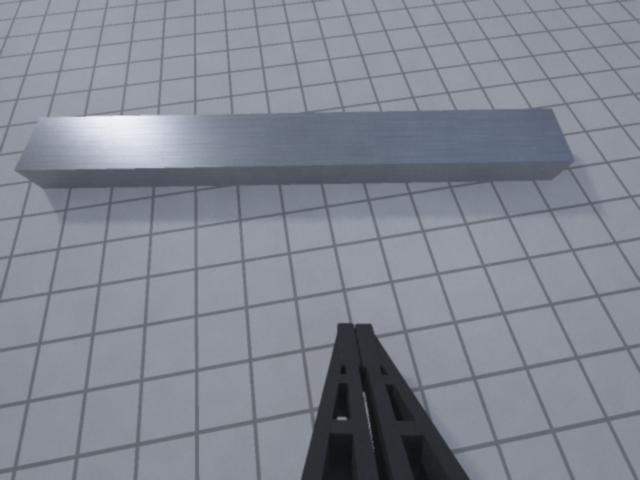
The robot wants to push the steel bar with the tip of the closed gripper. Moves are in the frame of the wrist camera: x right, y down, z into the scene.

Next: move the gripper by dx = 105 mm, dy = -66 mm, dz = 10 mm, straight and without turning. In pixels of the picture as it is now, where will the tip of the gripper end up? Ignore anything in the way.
(631, 149)

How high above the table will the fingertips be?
25 mm

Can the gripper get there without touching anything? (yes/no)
yes
